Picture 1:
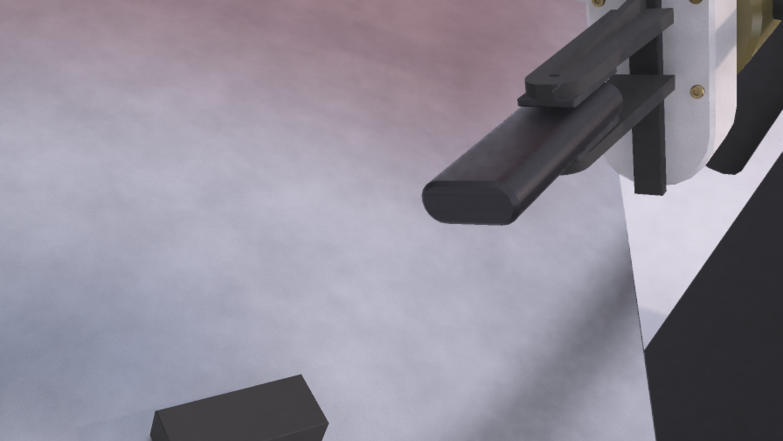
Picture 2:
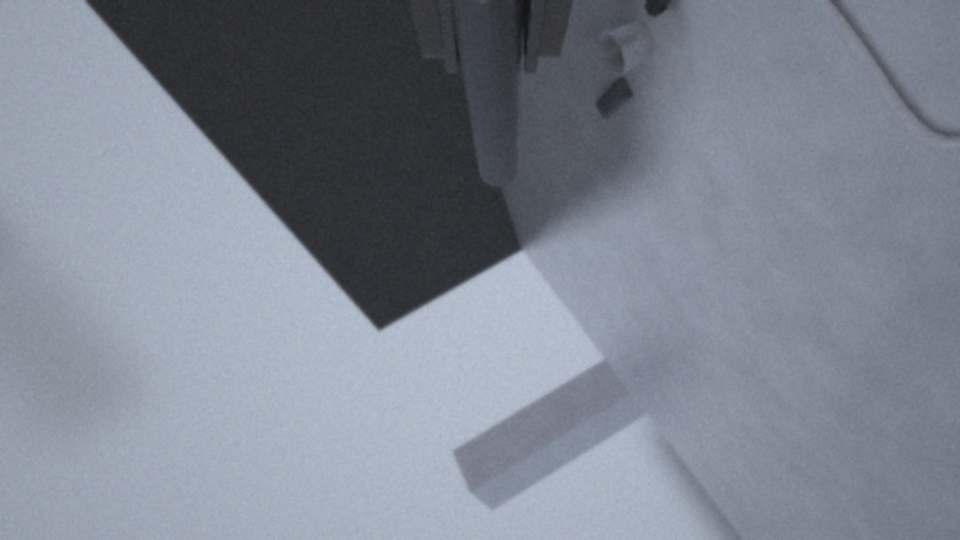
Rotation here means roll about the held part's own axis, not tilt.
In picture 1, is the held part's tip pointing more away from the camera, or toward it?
Toward

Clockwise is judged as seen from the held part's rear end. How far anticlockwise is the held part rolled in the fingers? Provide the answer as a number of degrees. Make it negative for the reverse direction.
-5
